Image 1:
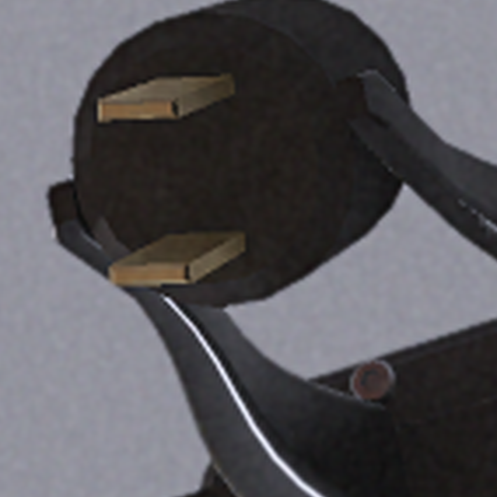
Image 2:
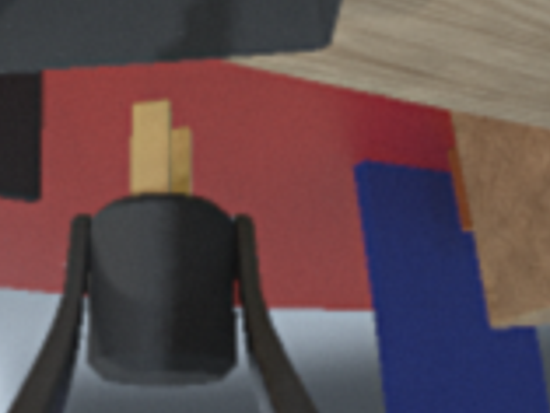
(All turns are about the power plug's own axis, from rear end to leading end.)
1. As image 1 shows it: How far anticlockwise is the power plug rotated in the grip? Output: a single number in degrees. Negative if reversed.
-17.0
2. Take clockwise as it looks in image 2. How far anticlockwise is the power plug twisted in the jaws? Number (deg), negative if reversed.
+17.0
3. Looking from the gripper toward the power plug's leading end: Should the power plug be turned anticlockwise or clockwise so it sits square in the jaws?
clockwise
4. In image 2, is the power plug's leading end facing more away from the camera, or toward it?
away
